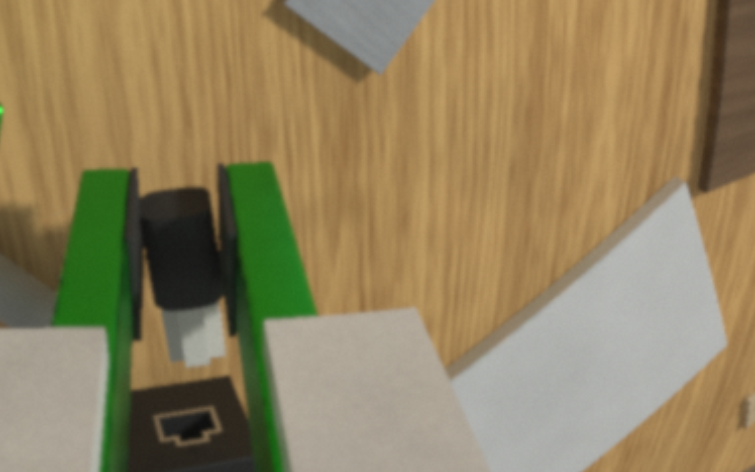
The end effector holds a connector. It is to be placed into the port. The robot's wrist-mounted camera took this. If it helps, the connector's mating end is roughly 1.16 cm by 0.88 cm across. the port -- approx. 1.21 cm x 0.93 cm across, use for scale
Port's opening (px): (187, 423)
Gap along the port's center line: 21.1 mm
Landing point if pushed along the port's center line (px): (199, 421)

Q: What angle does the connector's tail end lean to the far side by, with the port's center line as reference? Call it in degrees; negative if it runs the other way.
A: -1

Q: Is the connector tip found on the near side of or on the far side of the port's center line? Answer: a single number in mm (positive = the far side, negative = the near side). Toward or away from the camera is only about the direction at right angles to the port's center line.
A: +0.6

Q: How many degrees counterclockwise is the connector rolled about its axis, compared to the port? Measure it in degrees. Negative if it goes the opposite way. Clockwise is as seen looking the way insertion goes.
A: -10

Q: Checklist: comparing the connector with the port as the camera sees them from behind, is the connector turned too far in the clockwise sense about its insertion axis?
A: Yes

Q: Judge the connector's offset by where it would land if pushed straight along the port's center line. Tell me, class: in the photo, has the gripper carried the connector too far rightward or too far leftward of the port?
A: It has carried it too far rightward.

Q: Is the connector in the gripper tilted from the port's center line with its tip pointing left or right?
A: Right
